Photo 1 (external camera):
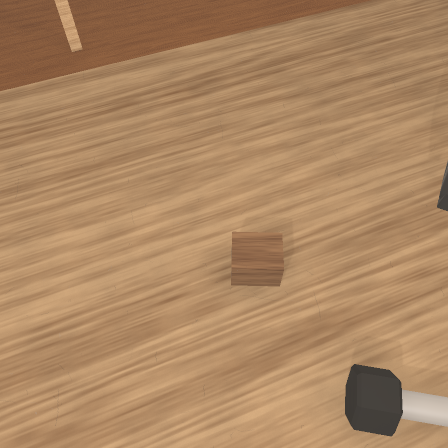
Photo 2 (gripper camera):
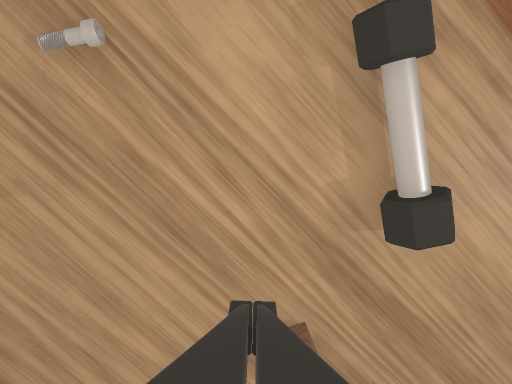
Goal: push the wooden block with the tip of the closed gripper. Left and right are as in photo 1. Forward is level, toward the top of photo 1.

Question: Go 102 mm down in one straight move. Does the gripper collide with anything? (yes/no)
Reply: no
